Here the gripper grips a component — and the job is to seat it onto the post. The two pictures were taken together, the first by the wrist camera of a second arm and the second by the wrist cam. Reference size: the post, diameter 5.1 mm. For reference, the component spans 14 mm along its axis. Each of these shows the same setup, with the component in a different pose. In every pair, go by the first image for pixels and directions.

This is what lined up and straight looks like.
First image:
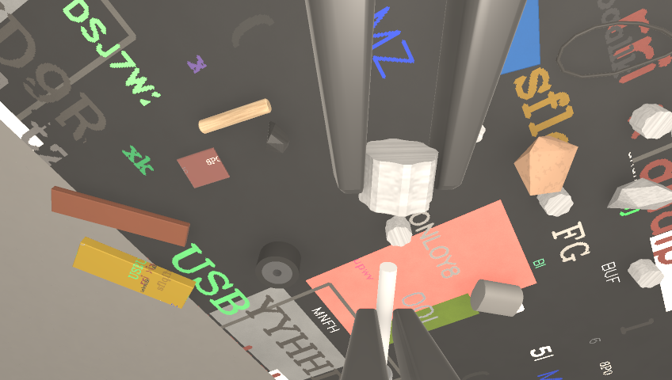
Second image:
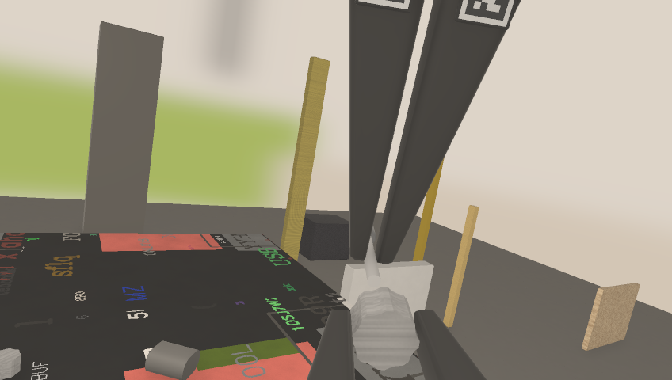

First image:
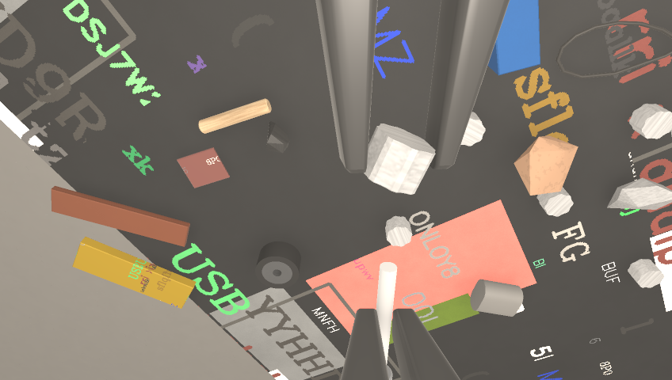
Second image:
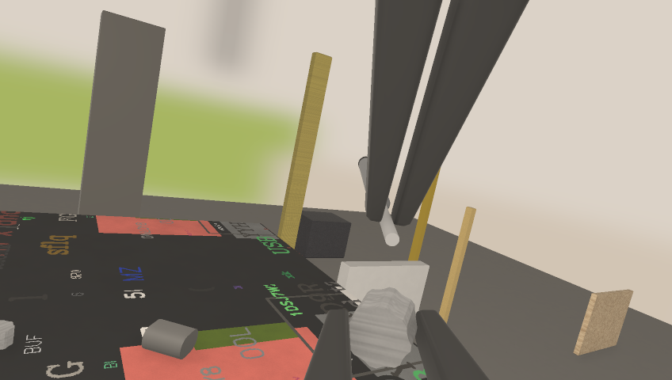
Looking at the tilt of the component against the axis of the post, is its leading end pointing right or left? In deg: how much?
20° left
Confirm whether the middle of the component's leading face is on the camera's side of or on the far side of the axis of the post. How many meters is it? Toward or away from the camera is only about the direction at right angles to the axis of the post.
0.0178 m to the far side
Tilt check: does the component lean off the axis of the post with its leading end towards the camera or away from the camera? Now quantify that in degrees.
4° towards
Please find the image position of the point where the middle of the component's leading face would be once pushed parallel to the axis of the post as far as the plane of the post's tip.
(382, 235)
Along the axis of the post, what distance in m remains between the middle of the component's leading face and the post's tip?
0.0207 m
